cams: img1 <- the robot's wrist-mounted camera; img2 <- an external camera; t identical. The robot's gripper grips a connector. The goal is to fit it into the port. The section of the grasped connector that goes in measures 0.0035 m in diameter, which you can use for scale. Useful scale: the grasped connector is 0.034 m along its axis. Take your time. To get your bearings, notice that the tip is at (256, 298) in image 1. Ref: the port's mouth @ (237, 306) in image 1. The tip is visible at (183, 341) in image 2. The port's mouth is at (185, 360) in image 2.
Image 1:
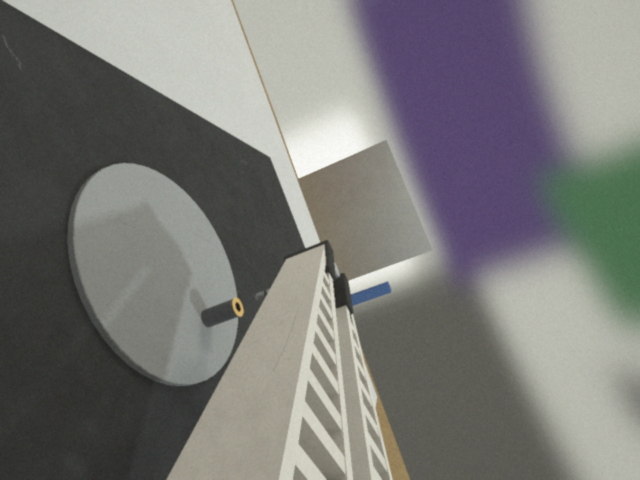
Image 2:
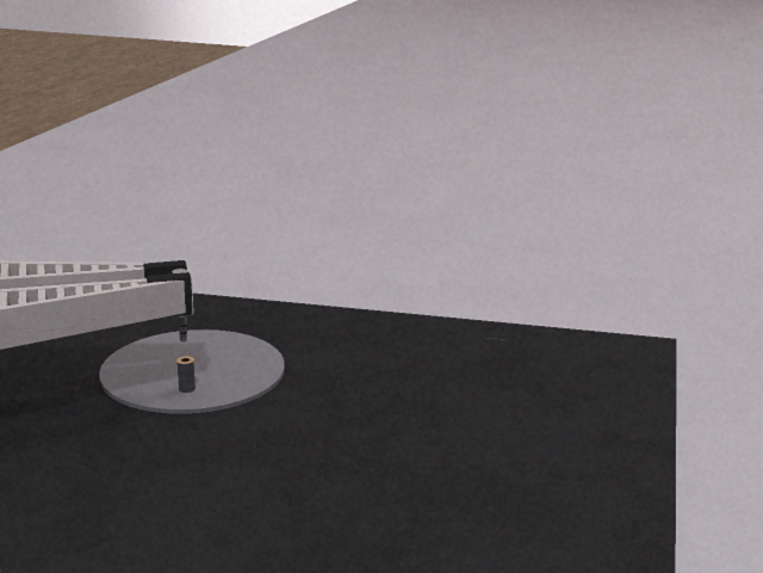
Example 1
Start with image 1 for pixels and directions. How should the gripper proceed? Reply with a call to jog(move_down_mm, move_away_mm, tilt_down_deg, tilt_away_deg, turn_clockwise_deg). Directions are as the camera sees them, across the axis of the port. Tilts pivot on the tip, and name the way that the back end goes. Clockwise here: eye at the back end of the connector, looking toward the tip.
jog(0.7, 0.7, 0, 0, 0)
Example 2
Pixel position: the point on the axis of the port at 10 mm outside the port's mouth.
(259, 298)
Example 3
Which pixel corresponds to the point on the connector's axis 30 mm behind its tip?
(325, 272)
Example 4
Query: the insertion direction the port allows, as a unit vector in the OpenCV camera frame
[-0.91, 0.36, 0.19]
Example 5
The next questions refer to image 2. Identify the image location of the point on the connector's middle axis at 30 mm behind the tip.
(180, 280)
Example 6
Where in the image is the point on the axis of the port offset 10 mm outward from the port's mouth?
(184, 340)
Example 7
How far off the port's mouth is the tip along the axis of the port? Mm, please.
9.3 mm
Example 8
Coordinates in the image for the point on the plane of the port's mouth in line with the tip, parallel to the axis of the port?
(184, 359)
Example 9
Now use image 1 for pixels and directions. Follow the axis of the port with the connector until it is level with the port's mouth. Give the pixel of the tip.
(236, 305)
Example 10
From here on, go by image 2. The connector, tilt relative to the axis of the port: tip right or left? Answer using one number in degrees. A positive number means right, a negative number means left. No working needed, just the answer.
0
